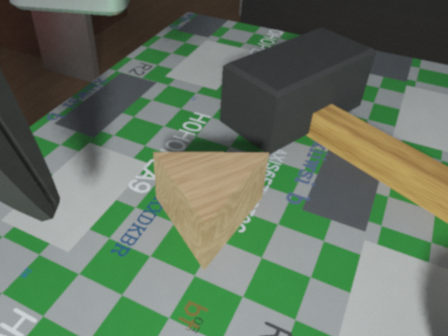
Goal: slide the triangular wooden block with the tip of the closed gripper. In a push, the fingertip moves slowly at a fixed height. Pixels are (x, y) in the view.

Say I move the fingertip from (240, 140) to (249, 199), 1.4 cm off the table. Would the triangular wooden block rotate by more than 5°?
Yes.
